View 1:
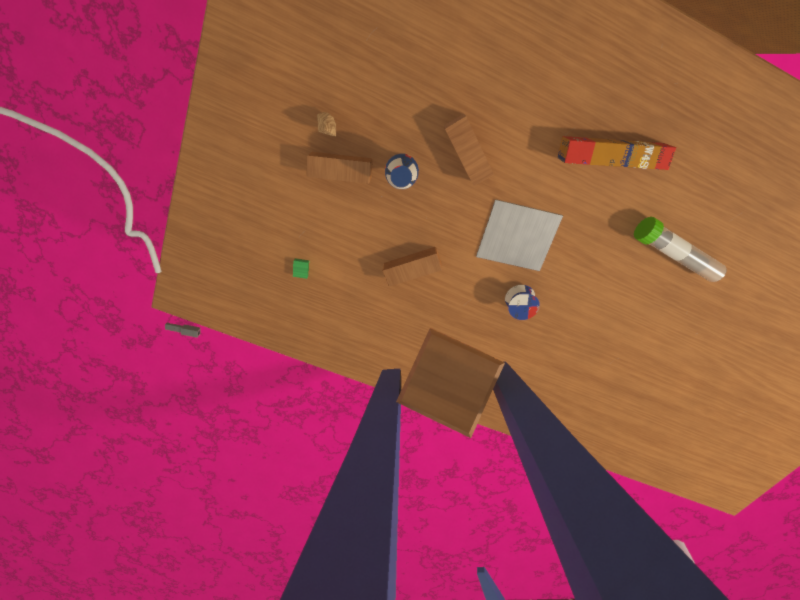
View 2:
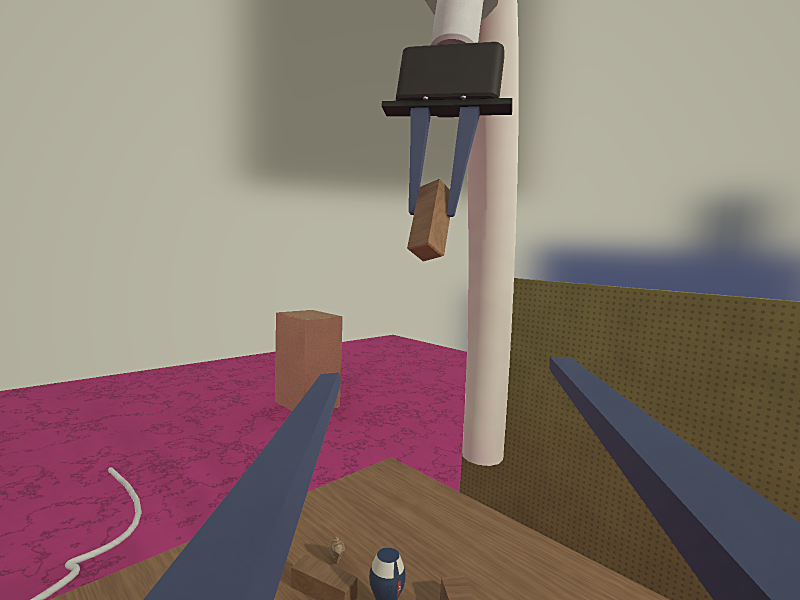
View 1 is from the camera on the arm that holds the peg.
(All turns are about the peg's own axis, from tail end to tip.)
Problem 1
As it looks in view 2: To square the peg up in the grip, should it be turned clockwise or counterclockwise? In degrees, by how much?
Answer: clockwise, 29 degrees
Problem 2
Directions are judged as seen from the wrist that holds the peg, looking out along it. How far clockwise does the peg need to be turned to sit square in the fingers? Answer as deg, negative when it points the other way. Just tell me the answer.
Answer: -29
